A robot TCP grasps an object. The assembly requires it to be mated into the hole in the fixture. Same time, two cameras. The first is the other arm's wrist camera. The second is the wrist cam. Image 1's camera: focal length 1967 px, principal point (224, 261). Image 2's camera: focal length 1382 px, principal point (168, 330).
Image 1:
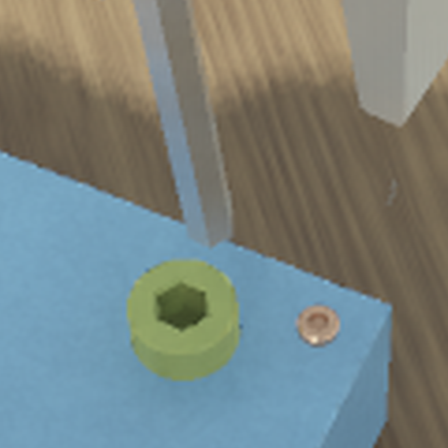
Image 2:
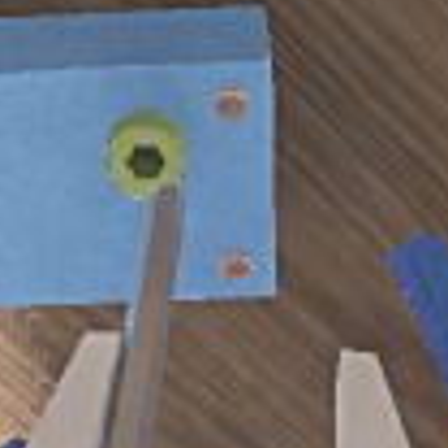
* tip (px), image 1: (211, 228)
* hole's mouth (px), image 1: (181, 304)
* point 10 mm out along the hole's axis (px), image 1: (175, 249)
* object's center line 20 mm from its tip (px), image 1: (183, 96)
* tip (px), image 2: (169, 198)
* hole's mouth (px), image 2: (146, 162)
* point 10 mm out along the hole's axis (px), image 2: (143, 193)
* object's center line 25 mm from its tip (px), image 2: (151, 299)
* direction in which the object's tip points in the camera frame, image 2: [0.08, -0.51, 0.86]
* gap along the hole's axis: 14.3 mm
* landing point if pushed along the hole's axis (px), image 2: (171, 154)
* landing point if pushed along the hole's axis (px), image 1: (218, 308)
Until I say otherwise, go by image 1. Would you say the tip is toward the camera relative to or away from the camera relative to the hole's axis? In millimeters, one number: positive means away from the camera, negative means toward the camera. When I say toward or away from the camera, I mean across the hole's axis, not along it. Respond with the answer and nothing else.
-0.9
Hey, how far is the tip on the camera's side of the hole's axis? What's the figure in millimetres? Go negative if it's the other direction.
0.9
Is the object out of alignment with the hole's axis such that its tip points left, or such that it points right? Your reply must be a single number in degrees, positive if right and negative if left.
4
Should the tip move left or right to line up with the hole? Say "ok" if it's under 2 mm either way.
left
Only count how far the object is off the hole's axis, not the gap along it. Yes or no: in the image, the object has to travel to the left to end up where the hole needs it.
Yes
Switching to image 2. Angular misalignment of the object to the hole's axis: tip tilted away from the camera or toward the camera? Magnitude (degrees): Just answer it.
2 degrees toward
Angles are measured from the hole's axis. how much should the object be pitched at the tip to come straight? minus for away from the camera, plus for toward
-2°
